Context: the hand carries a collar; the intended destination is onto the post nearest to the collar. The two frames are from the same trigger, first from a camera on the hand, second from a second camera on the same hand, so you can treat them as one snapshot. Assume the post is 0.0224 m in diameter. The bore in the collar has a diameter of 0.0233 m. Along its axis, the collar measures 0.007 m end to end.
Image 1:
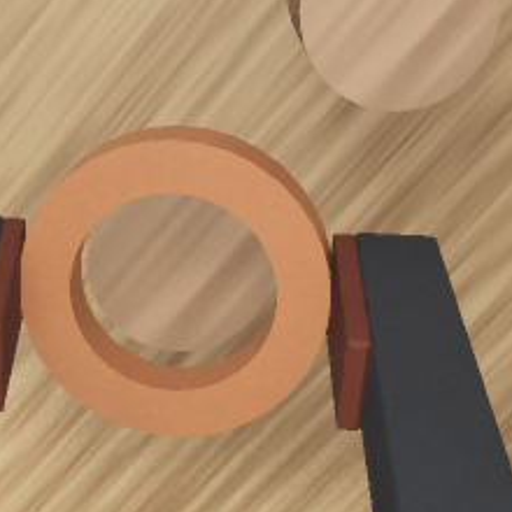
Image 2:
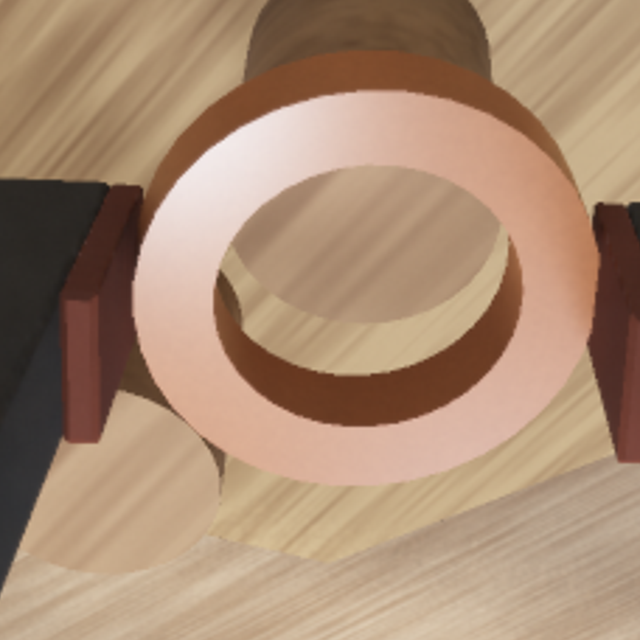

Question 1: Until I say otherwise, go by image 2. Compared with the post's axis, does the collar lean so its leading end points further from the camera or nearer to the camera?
Further

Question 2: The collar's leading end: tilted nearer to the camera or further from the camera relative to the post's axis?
Further

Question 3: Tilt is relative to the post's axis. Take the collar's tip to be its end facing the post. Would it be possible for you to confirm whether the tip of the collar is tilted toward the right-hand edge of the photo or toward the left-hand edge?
It is tilted toward the left-hand edge.
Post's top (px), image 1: (180,262)
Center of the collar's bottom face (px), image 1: (180,274)
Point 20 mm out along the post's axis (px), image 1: (178,312)
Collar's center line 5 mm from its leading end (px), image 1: (174,288)
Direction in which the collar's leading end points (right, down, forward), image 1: [0.14, -0.38, 0.91]
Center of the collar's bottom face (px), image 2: (361,252)
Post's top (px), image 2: (362,212)
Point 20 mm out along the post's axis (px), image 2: (356,364)
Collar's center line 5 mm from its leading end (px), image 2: (366,287)
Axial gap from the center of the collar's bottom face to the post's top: 0.56 cm
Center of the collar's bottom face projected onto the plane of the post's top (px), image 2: (363,213)
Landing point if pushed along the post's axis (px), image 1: (180,261)

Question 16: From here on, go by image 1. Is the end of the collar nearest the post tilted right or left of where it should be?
right

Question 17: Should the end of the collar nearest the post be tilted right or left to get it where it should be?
left

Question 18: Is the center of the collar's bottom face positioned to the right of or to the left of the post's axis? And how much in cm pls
0.00 cm
